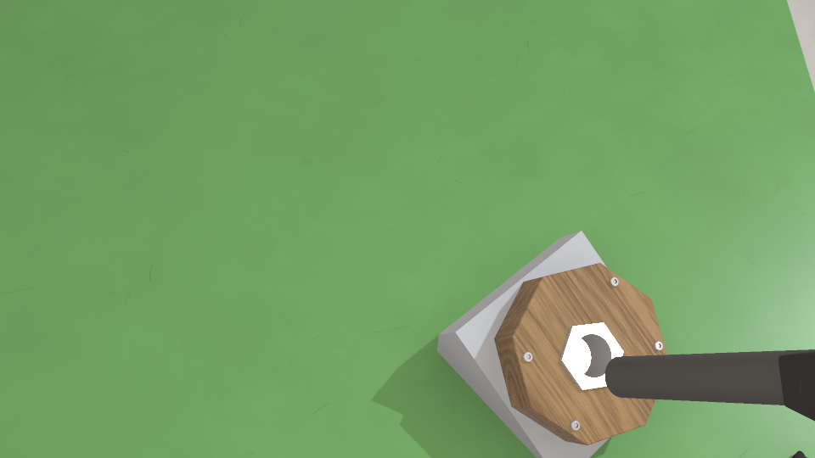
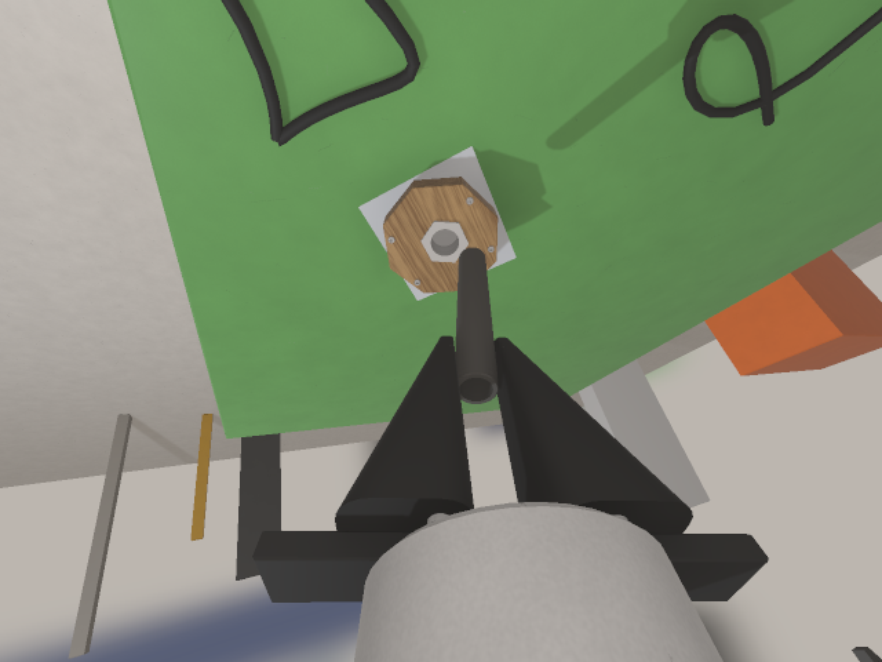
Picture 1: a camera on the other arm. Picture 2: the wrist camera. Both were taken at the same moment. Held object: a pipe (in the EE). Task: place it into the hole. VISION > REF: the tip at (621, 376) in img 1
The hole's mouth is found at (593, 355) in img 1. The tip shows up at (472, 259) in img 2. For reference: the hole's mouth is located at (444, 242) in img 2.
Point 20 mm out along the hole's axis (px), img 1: (617, 354)
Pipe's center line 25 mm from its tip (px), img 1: (663, 377)
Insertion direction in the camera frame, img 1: [-0.31, 0.19, 0.93]
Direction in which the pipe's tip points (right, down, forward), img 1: [-0.38, 0.19, 0.90]
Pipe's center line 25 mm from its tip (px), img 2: (472, 278)
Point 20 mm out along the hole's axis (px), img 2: (445, 254)
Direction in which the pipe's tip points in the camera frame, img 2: [0.06, -0.59, 0.80]
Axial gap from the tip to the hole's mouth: 42.8 mm
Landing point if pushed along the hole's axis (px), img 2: (467, 233)
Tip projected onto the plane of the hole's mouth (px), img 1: (568, 375)
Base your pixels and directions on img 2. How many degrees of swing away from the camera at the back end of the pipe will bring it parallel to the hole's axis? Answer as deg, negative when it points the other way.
+1
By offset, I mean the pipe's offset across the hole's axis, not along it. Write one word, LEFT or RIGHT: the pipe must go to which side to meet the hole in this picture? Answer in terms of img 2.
LEFT
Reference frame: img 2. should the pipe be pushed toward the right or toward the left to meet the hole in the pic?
toward the left
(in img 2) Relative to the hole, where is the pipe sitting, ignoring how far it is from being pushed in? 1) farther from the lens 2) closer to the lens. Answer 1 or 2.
2
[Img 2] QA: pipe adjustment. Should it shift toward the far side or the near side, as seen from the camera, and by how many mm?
Far side, 4.3 mm
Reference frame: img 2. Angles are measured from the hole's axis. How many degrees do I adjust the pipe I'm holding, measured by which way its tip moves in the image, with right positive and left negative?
-4°
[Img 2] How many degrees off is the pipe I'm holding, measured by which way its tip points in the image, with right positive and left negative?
4°
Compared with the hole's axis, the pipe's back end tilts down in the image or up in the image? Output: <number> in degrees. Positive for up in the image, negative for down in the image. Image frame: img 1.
0
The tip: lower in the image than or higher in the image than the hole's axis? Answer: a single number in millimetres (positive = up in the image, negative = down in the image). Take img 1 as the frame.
-9.5
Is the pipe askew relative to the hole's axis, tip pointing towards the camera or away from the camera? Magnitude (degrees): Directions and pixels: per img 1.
4° towards
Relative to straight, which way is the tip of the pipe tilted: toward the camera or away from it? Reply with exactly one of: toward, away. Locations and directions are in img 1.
toward
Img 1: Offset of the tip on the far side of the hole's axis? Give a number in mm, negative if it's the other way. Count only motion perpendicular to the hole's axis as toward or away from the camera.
-14.6
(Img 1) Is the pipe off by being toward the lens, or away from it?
Toward the lens, 14.6 mm.
